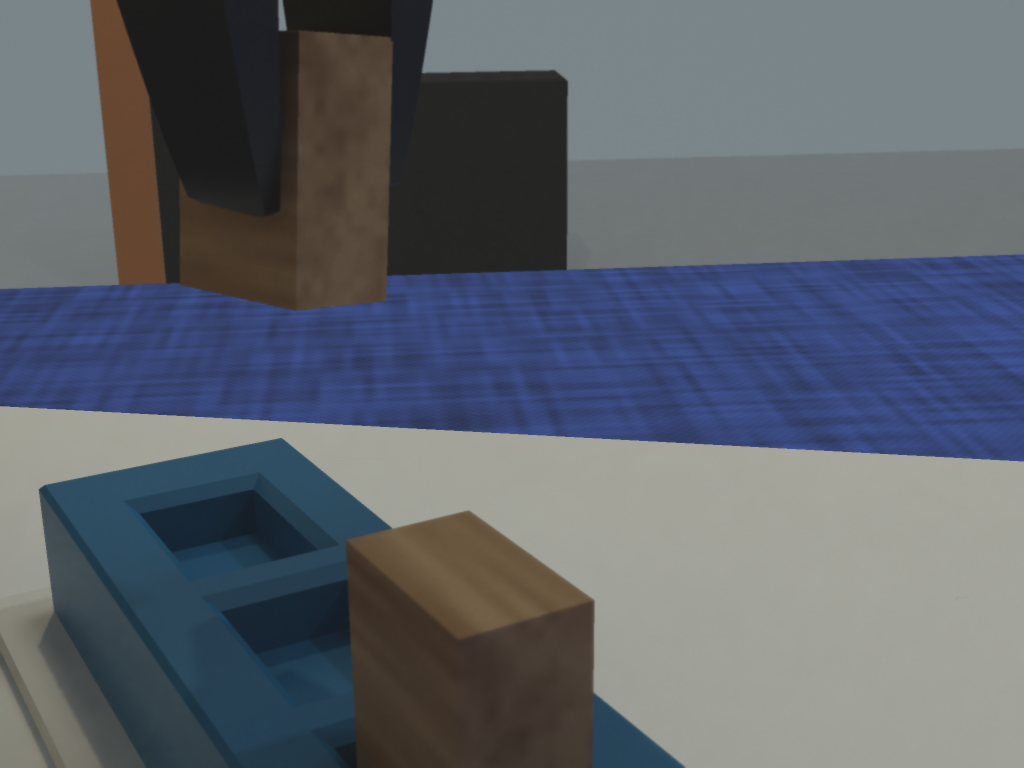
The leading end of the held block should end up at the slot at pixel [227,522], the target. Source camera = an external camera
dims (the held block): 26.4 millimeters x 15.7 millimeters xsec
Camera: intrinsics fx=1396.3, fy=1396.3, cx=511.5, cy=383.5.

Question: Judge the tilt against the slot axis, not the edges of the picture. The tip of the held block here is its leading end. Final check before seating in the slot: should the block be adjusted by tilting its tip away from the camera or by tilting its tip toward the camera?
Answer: It should be adjusted by tilting its tip 6° away from the camera.
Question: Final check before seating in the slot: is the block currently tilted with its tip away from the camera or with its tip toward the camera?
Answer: It is tilted with its tip 6° toward the camera.
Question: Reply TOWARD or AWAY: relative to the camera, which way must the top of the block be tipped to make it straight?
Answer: TOWARD
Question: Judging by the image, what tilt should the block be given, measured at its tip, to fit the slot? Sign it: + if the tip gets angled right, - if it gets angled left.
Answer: 4°
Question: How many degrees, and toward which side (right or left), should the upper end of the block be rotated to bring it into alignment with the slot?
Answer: 4° to the left
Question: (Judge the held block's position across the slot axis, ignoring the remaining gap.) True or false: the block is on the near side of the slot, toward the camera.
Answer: True
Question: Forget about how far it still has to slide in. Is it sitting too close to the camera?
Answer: Yes
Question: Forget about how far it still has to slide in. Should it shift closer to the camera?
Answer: No
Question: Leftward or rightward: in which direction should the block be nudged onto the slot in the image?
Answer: Leftward
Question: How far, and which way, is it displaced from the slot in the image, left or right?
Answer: 10.4 mm right
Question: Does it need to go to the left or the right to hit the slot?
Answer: left
